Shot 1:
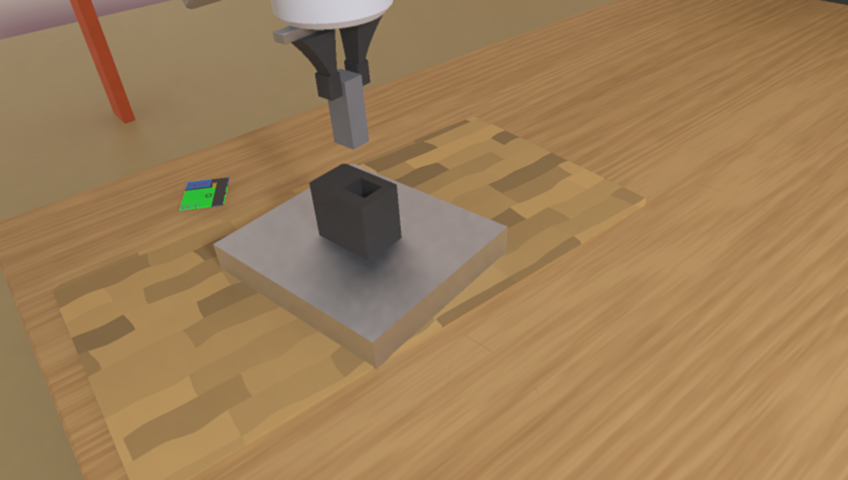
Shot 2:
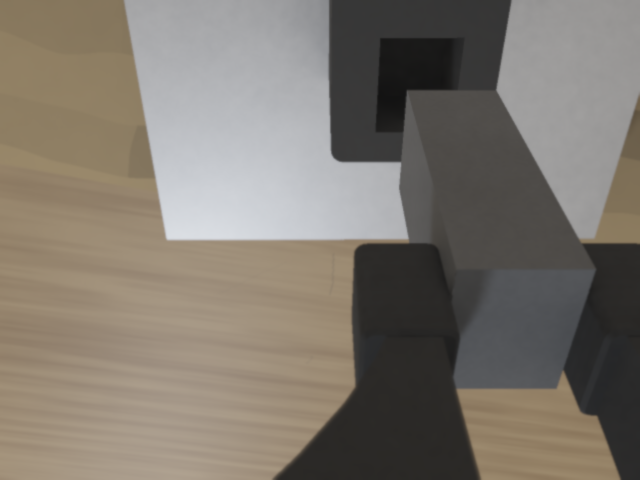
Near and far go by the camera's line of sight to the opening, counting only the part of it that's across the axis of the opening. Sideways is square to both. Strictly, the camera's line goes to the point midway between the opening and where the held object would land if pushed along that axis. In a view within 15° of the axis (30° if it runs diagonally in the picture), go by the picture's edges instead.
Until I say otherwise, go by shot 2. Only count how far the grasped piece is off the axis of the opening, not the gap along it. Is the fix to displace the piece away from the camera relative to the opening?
Yes

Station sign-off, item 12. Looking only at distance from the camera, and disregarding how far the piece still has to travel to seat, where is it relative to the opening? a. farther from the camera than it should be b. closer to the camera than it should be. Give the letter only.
b

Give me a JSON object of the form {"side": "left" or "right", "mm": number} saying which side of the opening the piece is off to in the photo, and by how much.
{"side": "right", "mm": 1.8}
